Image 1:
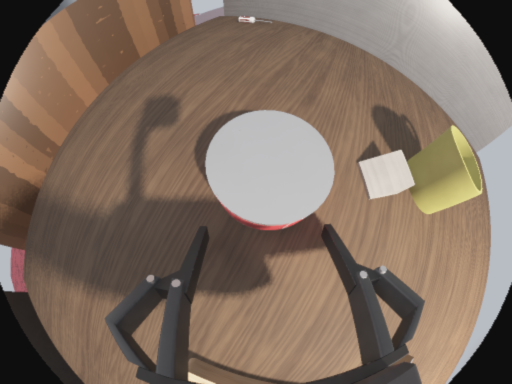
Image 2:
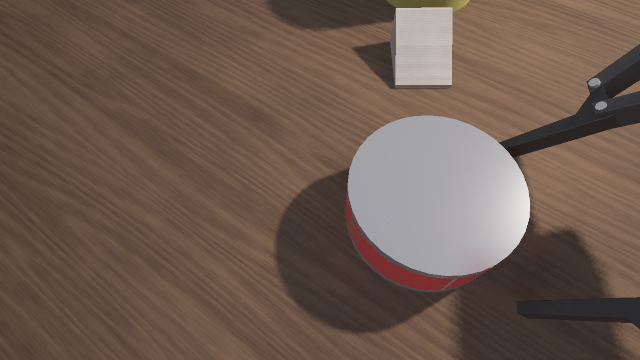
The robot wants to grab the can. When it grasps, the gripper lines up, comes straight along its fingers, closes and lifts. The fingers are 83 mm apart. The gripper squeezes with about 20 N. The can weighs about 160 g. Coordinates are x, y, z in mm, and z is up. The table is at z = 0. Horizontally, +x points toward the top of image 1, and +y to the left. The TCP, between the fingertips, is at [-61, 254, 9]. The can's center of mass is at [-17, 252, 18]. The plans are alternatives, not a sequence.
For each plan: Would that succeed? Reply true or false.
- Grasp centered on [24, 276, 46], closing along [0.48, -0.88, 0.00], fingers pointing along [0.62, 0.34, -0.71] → false
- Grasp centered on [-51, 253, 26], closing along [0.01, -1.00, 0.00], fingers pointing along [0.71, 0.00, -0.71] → false
